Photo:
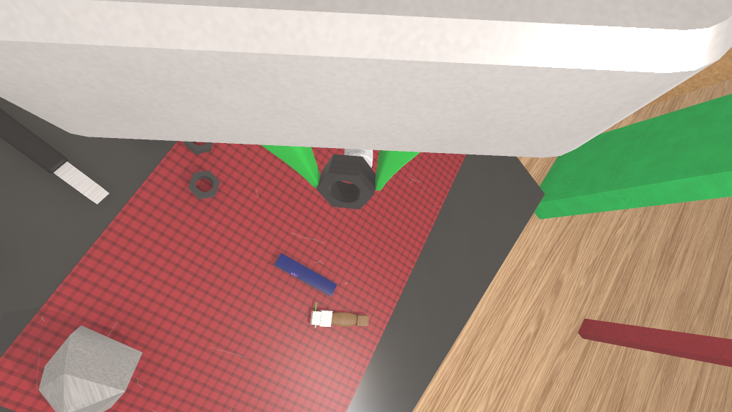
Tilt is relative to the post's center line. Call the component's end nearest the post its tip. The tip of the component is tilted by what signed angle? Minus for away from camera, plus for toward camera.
-4°
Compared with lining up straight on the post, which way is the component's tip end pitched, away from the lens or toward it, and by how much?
Away from the lens, 4°
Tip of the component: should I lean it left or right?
Left.
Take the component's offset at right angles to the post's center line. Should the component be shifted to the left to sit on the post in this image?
No
